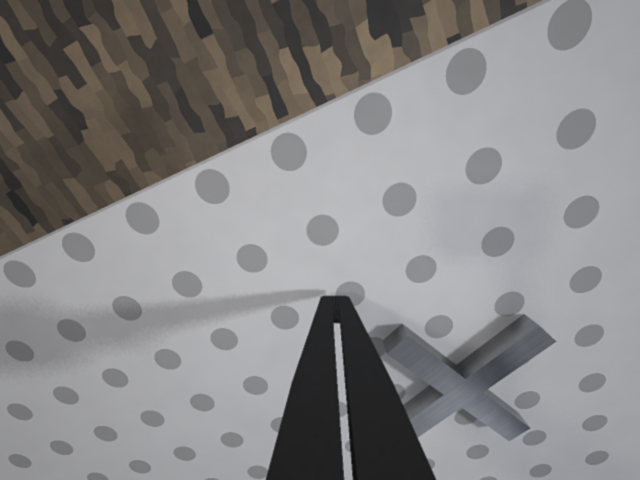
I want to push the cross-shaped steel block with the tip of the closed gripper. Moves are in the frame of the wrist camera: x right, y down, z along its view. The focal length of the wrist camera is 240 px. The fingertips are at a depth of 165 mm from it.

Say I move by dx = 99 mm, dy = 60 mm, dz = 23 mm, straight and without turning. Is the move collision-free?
No.

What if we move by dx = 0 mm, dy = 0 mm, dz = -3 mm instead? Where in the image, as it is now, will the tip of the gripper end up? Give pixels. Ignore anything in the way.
(335, 298)

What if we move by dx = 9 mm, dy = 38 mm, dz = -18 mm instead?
(351, 366)

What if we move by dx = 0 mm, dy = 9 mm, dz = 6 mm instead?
(334, 307)

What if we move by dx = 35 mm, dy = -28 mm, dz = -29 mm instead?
(400, 260)
